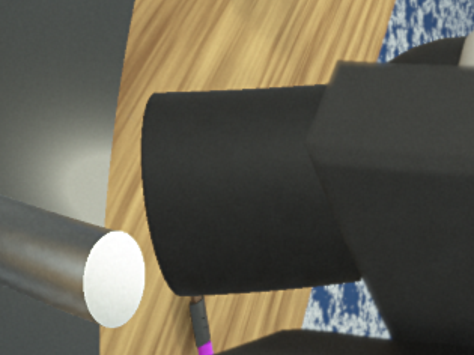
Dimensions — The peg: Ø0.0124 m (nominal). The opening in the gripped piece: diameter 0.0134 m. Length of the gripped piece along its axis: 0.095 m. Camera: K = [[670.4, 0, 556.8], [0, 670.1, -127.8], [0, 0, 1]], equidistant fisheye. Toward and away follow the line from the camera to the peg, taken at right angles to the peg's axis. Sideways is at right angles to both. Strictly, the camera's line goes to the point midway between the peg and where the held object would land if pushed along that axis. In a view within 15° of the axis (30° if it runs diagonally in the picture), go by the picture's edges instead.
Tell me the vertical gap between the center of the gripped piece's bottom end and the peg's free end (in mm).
8.2 mm
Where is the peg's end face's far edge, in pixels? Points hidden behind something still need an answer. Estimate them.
[144, 284]
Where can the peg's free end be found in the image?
[115, 280]
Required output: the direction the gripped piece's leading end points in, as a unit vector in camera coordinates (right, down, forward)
[-0.91, 0.02, -0.41]
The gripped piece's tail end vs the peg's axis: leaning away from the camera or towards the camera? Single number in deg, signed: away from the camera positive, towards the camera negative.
22
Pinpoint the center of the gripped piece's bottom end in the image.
[164, 194]
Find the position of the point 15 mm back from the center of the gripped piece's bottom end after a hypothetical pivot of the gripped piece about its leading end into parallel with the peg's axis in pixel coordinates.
[279, 214]
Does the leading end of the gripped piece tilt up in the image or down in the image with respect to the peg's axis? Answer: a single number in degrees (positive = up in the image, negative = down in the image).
-15
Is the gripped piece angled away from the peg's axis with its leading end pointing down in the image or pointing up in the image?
Down
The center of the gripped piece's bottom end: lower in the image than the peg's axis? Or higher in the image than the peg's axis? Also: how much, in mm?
Higher, 11.8 mm
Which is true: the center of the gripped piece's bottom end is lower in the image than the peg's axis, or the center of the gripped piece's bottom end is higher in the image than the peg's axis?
Higher
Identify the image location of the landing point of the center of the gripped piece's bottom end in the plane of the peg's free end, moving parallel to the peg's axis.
[111, 182]
